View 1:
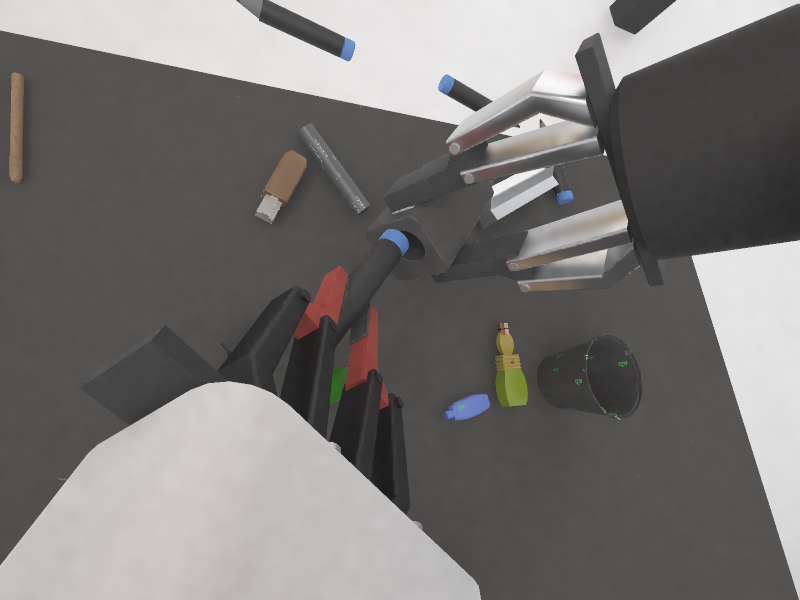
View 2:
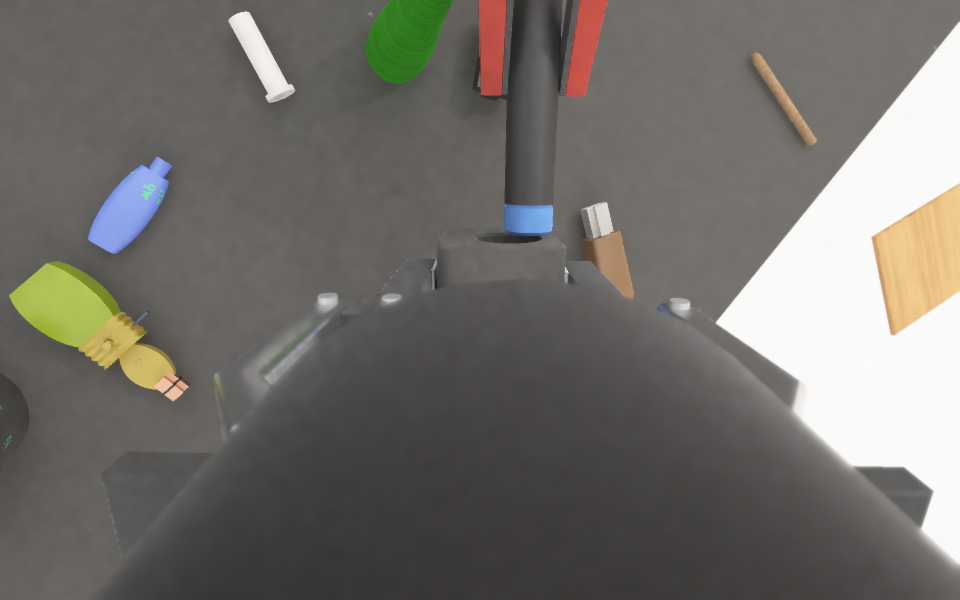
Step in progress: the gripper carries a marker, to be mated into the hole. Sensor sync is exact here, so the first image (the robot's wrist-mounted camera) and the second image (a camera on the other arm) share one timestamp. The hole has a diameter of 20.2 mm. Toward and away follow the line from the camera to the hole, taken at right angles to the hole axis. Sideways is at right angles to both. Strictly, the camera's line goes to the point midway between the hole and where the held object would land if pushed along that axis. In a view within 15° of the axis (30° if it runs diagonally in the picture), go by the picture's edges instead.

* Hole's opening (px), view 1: (407, 246)
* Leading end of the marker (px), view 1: (396, 239)
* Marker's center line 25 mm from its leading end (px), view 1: (374, 269)
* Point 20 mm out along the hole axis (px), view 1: (389, 270)
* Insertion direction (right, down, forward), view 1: [0.46, -0.67, 0.57]
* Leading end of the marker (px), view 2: (527, 232)
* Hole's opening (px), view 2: (507, 237)
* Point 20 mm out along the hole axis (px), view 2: (509, 173)
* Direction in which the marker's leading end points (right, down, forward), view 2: [-0.01, 0.96, 0.27]
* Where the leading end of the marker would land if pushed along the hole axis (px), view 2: (527, 236)
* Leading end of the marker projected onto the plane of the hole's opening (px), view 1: (398, 238)

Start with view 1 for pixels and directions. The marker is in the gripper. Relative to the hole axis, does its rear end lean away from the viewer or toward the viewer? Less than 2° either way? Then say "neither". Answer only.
neither

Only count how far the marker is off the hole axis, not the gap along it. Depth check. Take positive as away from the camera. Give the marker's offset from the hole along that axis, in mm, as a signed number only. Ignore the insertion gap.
-1.2

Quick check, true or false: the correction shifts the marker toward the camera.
False

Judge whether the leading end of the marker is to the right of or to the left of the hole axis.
Left

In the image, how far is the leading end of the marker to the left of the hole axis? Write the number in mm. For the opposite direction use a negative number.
6.7
